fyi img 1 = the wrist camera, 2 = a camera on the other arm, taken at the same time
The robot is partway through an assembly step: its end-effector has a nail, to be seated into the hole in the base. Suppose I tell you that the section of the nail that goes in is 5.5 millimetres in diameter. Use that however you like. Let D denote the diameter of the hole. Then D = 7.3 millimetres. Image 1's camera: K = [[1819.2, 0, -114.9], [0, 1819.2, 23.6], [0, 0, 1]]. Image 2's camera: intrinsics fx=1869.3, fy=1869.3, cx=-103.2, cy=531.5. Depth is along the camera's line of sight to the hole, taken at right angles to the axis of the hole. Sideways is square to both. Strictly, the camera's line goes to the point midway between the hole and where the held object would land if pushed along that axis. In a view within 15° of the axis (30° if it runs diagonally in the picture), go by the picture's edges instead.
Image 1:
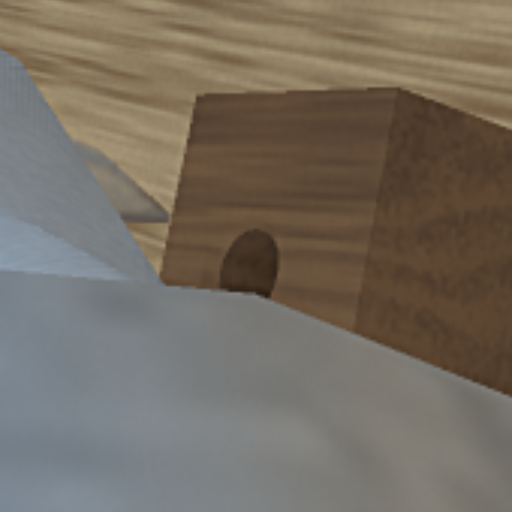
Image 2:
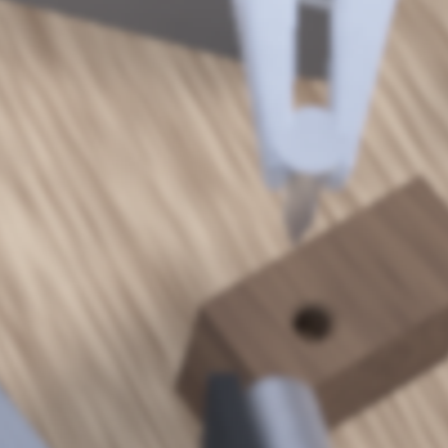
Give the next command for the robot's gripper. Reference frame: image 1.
Swing the nail's tail end 4° toward the bottom of the picture and 5° away from the viewer, pivoting on its tip. Move the nail 2 mm toward the bottom of the picture and 9 mm away from the viewer. Then slide it straight in.
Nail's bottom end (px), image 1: [166, 217]
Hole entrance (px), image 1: [238, 270]
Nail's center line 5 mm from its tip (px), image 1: [115, 197]
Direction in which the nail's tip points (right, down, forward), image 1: [0.79, 0.34, 0.51]
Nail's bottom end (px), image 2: [293, 244]
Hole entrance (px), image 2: [313, 322]
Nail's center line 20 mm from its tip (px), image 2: [305, 178]
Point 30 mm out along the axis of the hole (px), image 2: [350, 239]
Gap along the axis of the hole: 15 mm
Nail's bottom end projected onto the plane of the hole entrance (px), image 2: [277, 285]
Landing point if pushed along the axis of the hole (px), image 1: [322, 265]
